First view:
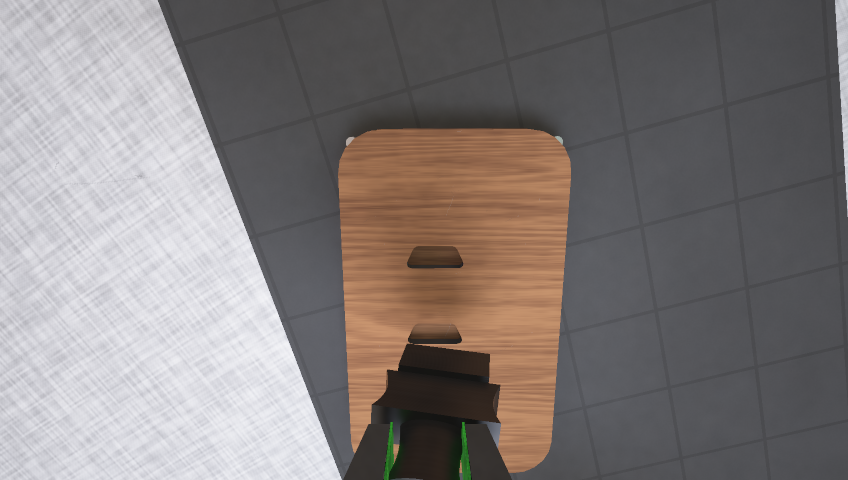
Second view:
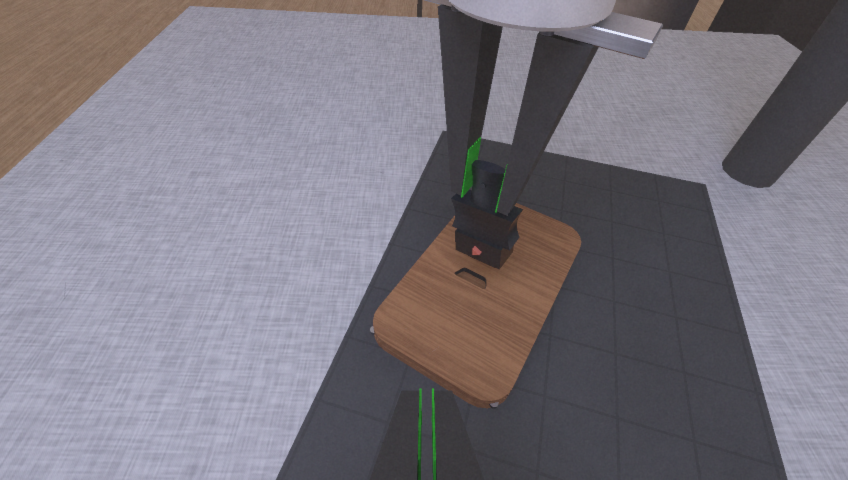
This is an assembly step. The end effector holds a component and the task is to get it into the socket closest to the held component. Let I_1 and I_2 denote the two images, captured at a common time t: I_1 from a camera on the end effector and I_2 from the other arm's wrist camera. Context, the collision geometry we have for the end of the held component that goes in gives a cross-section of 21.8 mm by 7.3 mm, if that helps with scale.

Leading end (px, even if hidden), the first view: (447, 360)
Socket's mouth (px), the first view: (434, 333)
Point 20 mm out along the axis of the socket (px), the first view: (435, 354)
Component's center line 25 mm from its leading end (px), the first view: (441, 394)
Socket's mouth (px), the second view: (472, 277)
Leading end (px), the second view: (483, 258)
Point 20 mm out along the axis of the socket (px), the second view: (476, 259)
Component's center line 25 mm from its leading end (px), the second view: (484, 230)
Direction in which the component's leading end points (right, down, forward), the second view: [0.07, 0.72, 0.69]
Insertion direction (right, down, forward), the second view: [-0.04, 0.66, 0.75]
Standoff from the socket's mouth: 0.0244 m
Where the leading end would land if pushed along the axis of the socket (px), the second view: (478, 280)
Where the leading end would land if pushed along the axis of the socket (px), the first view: (445, 333)

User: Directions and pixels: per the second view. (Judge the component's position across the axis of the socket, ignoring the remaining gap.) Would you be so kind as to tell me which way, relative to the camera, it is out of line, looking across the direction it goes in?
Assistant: Toward the camera

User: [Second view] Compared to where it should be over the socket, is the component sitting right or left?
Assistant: right

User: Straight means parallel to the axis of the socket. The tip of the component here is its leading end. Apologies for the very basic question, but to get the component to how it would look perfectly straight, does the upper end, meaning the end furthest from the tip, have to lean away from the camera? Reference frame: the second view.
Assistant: No

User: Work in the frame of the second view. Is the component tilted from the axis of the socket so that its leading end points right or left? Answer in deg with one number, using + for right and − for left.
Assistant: 8

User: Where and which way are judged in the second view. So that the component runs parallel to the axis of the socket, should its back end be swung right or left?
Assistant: Right

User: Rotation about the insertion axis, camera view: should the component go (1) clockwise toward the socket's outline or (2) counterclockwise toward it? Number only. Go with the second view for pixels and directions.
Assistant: 2

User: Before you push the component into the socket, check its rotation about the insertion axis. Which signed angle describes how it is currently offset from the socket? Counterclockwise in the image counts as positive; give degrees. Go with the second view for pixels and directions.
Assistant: -4°
